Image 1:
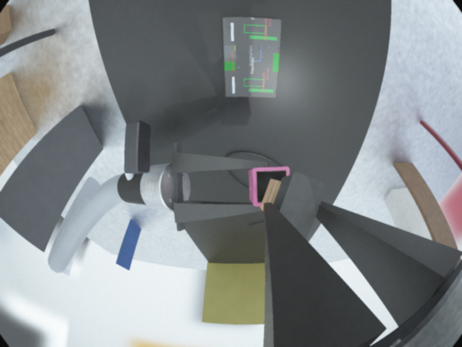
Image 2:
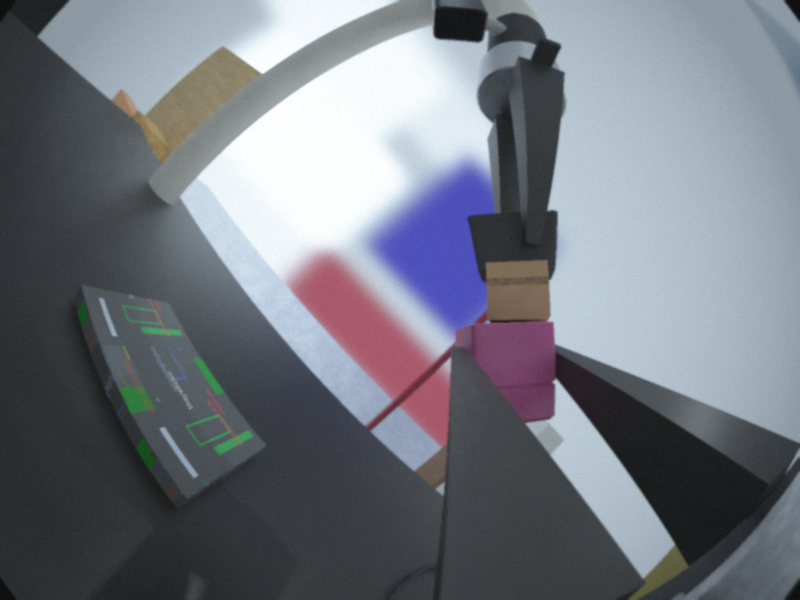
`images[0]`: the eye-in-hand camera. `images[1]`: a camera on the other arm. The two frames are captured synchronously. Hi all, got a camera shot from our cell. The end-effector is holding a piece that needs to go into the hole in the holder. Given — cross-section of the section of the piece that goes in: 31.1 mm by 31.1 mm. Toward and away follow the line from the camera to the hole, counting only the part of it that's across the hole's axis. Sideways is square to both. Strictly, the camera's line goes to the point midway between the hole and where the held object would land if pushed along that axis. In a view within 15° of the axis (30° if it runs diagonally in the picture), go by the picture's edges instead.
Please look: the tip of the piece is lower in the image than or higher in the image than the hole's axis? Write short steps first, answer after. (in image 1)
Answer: Leading end at (278, 197), hole at (272, 186)
Gap along the axis ≈ 1.7 mm
Pushed straight in, it lands at (278, 197)
Its miss has a component of 11.2 px down in the image
Scale that way ≈ 0.95 px/mm
Offset = 11.2 / 0.95 = 11.8 mm
Answer: lower

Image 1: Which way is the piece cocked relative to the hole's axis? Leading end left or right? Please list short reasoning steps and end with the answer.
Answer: Leading end at (278, 197)
50 mm back along its center line: (296, 208)
If it were straight, that would be at (295, 204)
The difference has a component of 1.9 px right
At about 1.19 px/mm, that's 1.9 / 1.19 = 1.6 mm
Its tail end leans asin(1.6 / 50) = 2° that way, so its leading end points left
Answer: left

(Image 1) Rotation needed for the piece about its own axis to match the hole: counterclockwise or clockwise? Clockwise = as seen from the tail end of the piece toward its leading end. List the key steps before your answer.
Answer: Across its leading end, its midline runs from (273, 210) to (283, 184)
Matched to the hole, that would run from (278, 211) to (278, 183)
So it's rolled about 22° clockwise
Answer: counterclockwise

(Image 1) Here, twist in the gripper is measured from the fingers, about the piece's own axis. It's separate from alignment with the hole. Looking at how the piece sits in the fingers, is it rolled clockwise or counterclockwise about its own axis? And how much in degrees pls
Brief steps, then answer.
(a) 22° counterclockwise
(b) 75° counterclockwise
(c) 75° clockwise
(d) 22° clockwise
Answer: Across its leading end, its midline runs from (273, 210) to (283, 184)
Square in the fingers, that would run from (278, 211) to (278, 183)
So it's rolled about 22° clockwise
Answer: d

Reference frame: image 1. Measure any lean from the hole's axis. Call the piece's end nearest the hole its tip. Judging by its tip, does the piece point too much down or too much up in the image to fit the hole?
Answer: up

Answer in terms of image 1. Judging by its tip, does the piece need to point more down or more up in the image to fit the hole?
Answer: down

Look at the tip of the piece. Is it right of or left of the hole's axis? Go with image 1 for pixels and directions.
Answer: right
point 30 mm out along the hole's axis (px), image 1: (279, 188)
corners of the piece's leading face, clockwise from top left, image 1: (270, 179), (295, 188), (285, 214), (260, 206)
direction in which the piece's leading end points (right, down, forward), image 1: [-0.02, -0.03, 1.00]
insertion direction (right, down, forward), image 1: [0.01, 0.02, 1.00]
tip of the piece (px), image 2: (518, 323)
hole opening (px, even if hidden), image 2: (501, 326)
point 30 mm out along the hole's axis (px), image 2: (497, 267)
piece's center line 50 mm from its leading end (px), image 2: (514, 234)
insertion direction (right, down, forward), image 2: [0.01, 0.99, -0.17]
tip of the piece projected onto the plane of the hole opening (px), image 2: (518, 326)
